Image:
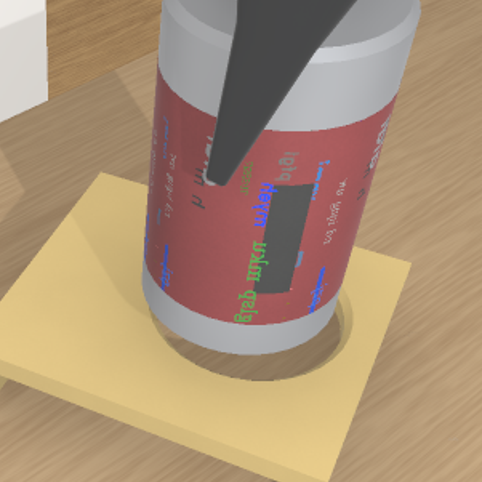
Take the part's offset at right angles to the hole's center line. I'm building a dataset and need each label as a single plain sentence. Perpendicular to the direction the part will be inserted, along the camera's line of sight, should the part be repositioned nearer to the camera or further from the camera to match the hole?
It should be repositioned further from the camera.
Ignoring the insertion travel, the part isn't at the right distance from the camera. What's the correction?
Move it farther from the camera.
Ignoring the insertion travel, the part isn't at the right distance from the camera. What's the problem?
It's too close to the camera.
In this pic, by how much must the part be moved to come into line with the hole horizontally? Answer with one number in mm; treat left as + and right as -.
-4 mm
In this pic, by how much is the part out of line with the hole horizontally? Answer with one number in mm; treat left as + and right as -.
+4 mm
